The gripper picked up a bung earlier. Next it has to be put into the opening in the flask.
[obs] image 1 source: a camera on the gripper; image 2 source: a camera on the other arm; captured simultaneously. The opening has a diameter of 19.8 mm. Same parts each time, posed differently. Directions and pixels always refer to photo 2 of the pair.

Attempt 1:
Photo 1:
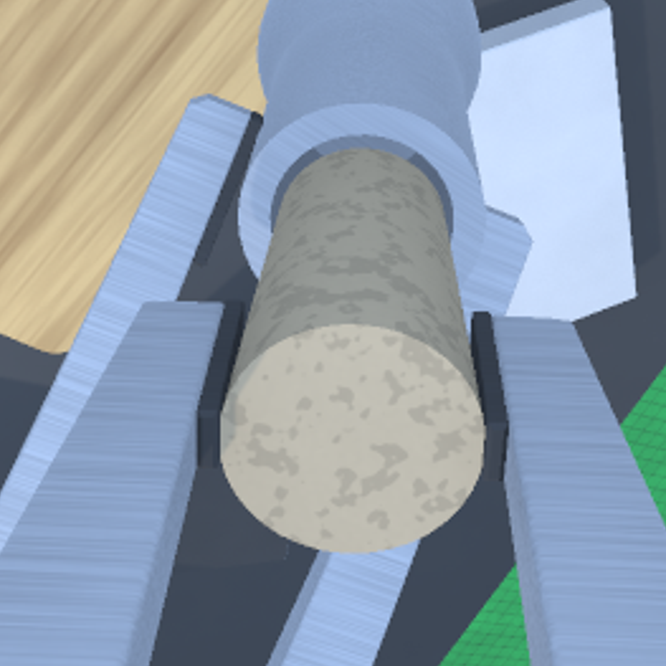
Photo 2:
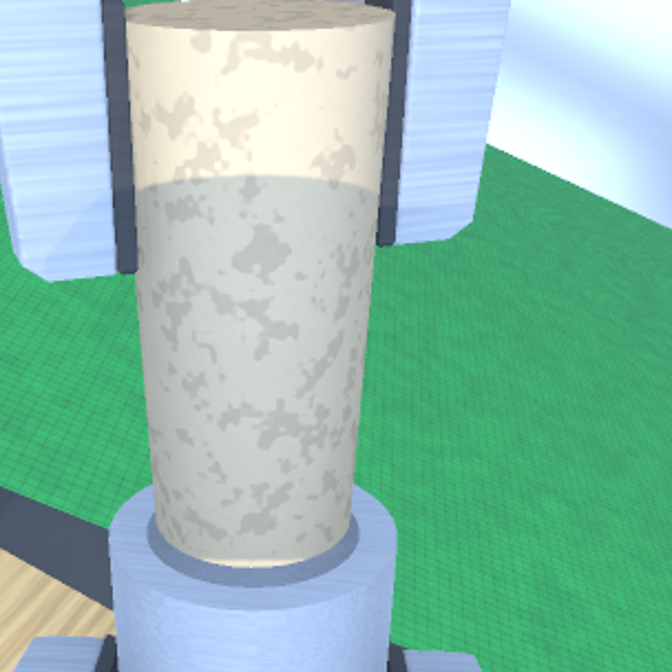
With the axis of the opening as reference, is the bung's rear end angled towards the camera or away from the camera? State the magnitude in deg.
0°
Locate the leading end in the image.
(253, 515)
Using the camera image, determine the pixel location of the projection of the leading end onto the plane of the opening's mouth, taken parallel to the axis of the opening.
(252, 528)

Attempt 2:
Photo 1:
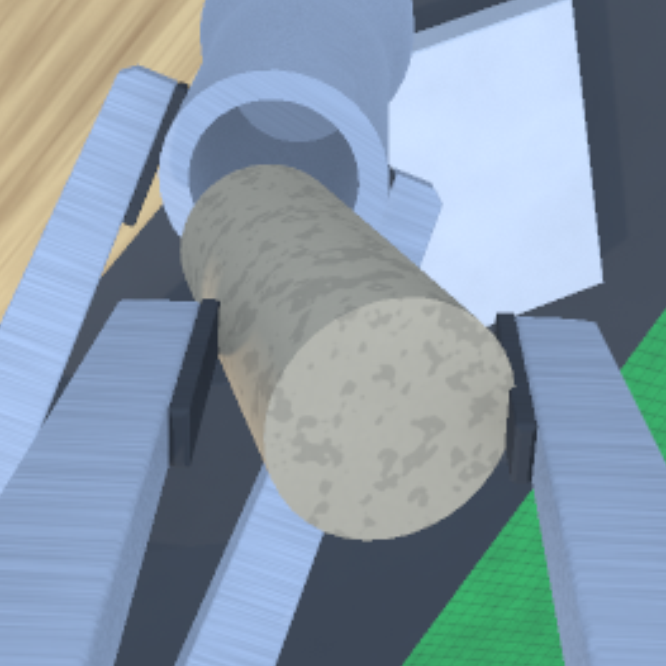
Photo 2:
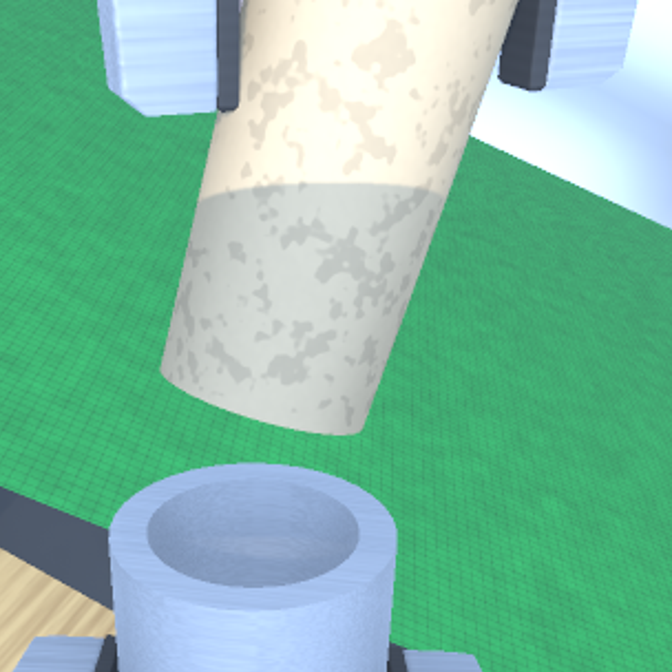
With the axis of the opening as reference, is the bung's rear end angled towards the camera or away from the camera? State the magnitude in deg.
Away, 11°
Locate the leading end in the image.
(262, 396)
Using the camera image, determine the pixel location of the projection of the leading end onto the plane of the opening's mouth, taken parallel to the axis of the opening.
(261, 538)

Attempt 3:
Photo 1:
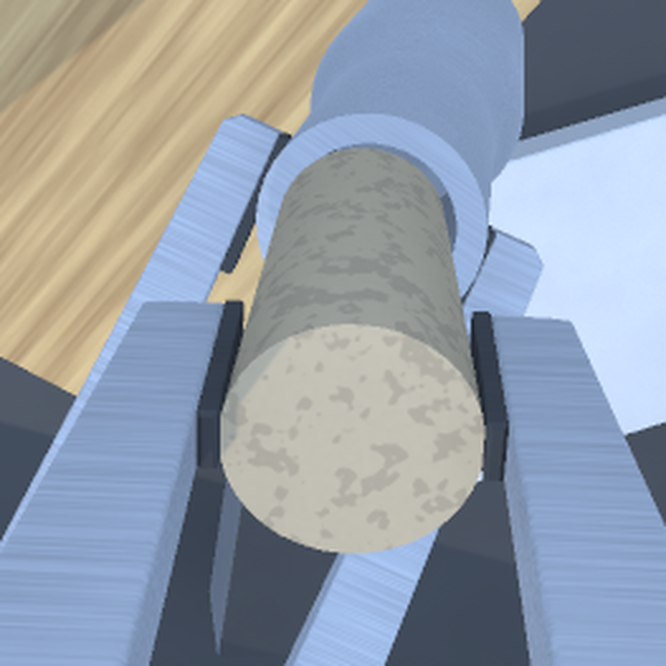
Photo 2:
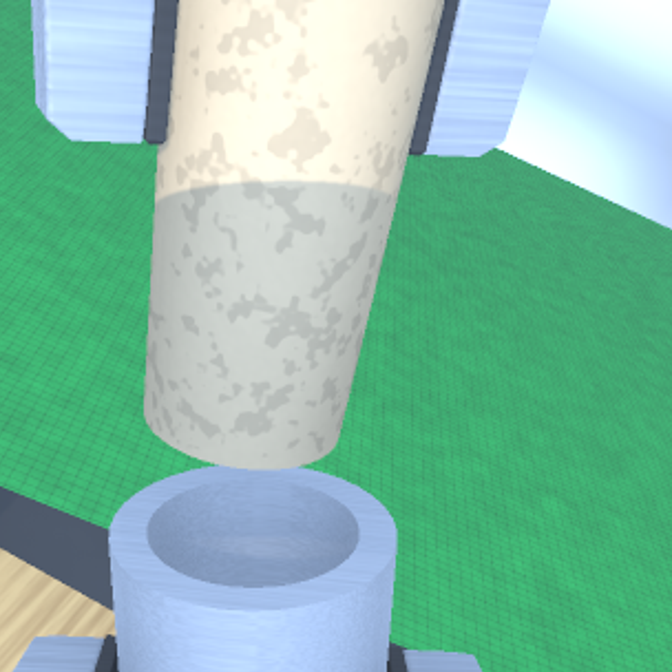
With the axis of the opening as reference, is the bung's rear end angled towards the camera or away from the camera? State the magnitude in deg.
Towards, 3°
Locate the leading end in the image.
(241, 418)
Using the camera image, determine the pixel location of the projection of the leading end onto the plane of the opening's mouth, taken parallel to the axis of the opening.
(242, 513)

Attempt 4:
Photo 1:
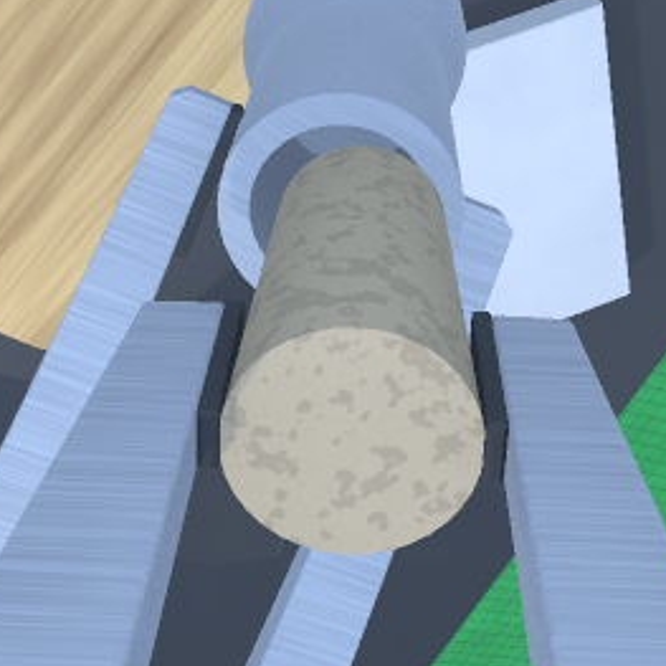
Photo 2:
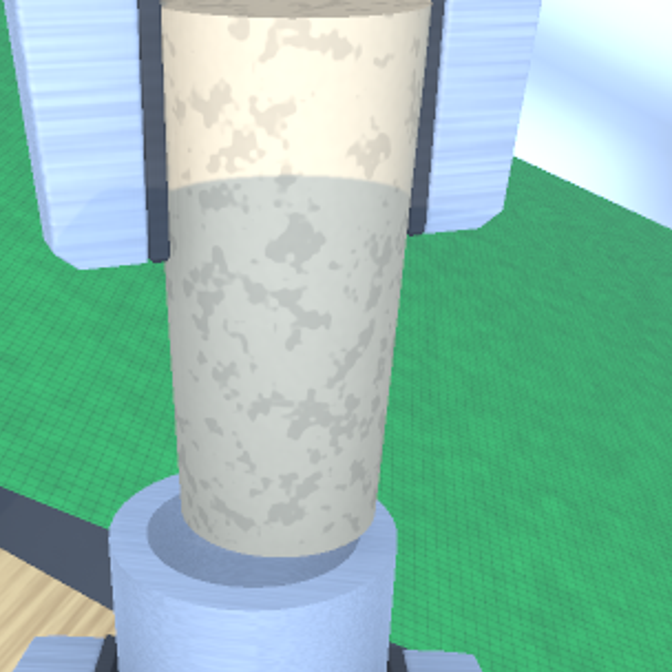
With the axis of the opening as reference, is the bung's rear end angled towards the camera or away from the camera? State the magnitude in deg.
Towards, 1°
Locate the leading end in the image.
(278, 505)
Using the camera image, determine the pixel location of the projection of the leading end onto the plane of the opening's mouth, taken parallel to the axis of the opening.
(277, 526)
